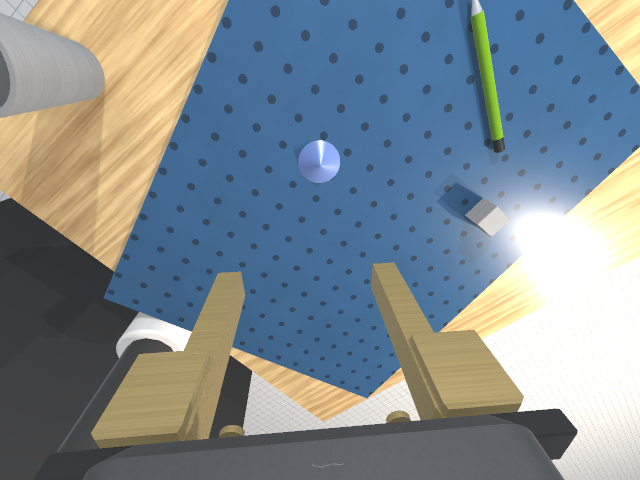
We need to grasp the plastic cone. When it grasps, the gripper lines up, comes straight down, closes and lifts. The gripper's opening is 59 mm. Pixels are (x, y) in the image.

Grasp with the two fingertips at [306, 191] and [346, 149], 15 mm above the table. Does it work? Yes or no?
No

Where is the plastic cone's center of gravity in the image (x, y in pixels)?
[319, 163]
